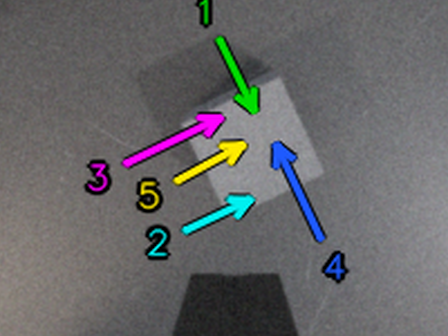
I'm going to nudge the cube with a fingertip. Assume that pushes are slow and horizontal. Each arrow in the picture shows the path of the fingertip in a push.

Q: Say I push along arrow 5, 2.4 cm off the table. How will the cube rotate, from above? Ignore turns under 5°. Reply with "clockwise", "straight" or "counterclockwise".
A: straight
